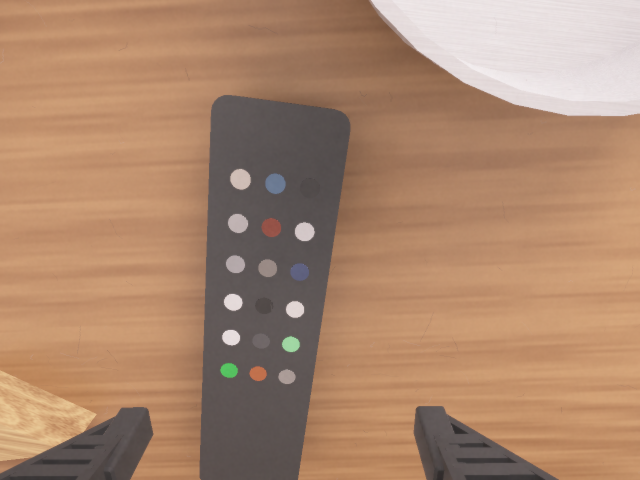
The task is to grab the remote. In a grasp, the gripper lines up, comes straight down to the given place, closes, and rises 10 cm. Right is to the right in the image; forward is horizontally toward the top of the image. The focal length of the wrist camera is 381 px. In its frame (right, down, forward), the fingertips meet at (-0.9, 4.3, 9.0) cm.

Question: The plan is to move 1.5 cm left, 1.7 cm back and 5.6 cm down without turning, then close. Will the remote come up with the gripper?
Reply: No

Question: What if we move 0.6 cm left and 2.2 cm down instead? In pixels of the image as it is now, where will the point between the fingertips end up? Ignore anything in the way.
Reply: (270, 360)

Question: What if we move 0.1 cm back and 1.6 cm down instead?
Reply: (288, 378)

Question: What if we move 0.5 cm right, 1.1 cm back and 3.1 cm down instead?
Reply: (309, 372)

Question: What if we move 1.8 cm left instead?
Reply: (207, 419)

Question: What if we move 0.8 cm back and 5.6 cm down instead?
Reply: (297, 322)

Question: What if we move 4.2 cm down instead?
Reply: (294, 324)

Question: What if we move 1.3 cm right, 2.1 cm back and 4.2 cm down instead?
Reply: (333, 374)
